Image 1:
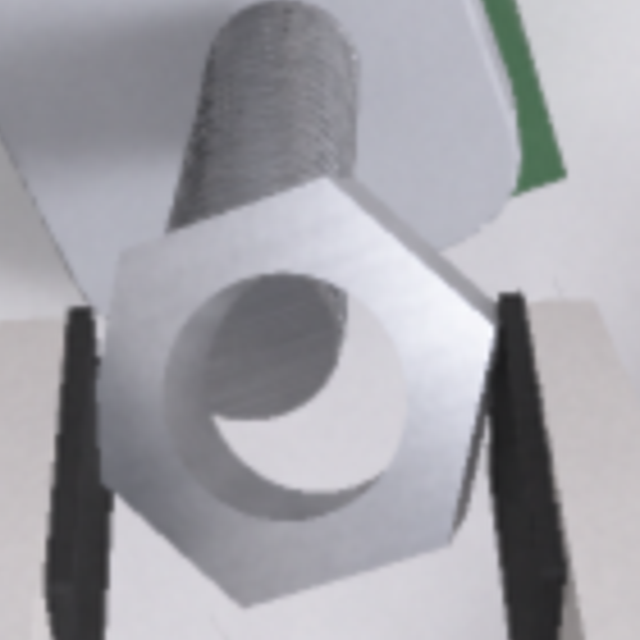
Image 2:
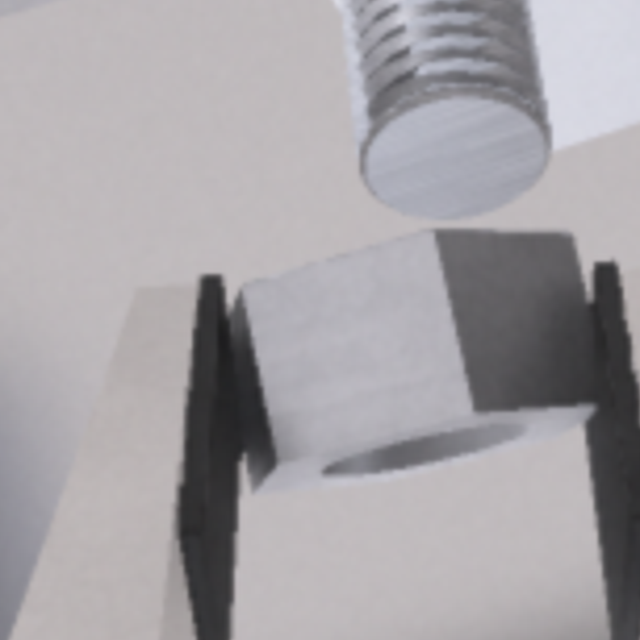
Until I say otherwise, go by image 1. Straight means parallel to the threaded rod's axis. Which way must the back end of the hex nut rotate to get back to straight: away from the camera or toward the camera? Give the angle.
Away from the camera, 23°

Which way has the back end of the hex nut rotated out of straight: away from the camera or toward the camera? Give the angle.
Toward the camera, 23°

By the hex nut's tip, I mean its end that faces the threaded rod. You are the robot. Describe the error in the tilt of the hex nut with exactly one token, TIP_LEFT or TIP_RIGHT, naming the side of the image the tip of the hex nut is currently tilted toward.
TIP_RIGHT

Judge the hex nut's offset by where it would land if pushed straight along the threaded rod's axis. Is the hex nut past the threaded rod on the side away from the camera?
No

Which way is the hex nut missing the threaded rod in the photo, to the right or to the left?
It's missing it to the right.

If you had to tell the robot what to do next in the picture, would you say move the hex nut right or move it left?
I'd say move it left.
